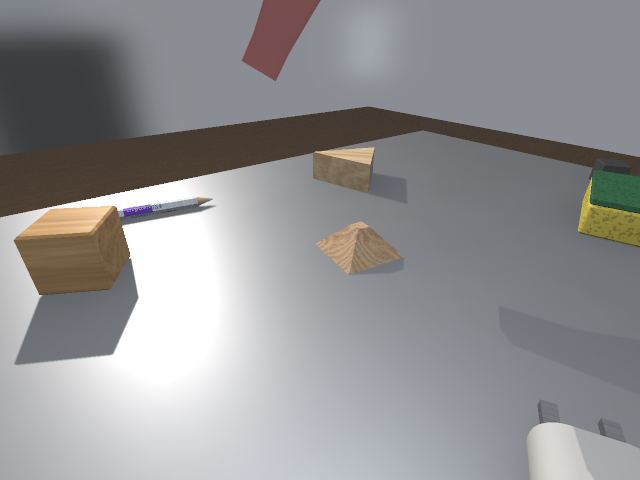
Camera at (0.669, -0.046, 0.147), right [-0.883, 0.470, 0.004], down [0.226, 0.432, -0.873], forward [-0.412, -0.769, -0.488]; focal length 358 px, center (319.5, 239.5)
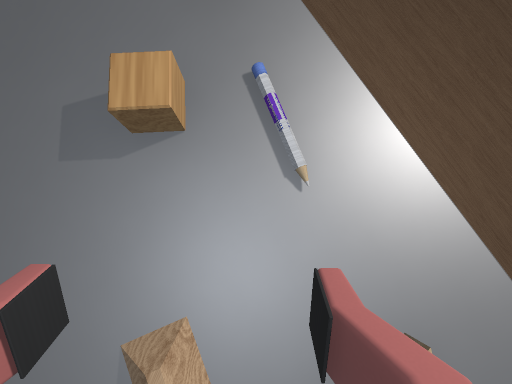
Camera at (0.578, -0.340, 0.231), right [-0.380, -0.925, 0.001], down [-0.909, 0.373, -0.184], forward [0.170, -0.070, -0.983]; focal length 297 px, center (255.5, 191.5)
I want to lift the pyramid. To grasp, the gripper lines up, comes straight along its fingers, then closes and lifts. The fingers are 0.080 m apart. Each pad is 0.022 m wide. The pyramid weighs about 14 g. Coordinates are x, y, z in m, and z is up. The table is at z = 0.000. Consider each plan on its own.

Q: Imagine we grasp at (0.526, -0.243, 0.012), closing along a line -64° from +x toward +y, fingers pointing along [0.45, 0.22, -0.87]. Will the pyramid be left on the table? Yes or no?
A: Yes

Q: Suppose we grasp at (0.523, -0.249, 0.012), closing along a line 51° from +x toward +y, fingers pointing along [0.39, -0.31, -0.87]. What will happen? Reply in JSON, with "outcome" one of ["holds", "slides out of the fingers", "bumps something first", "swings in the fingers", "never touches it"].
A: {"outcome": "slides out of the fingers"}
